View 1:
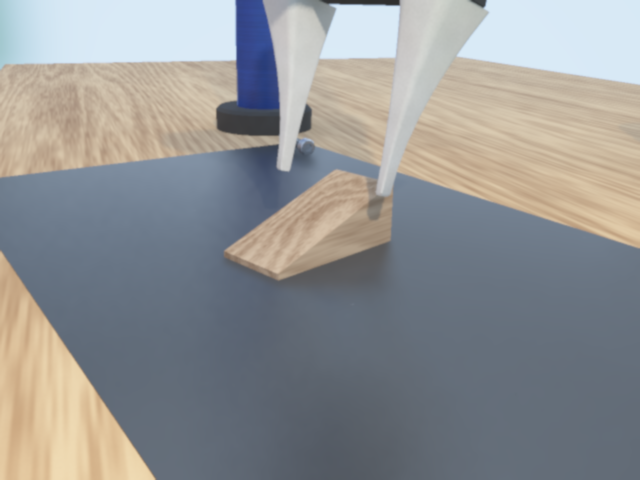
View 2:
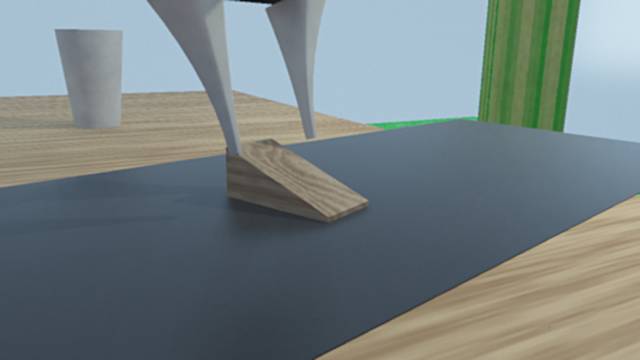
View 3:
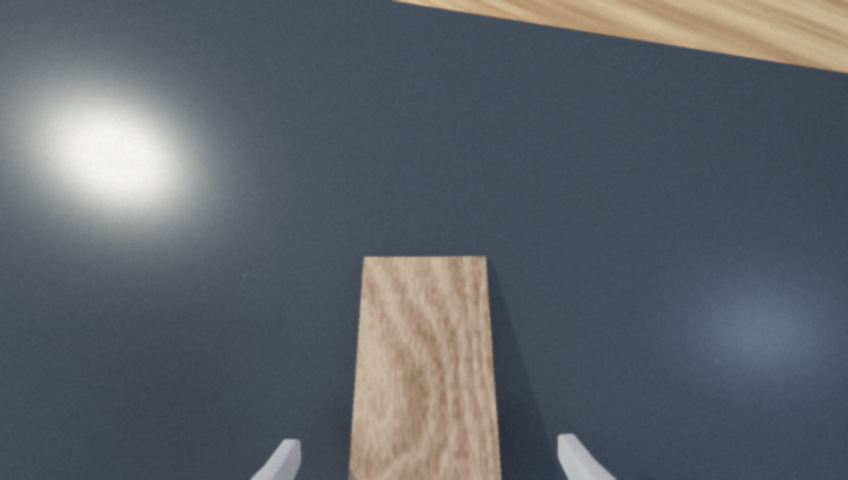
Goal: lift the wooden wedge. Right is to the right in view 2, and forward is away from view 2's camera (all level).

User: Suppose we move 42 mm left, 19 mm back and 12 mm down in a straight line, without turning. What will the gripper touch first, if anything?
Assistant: The wooden wedge
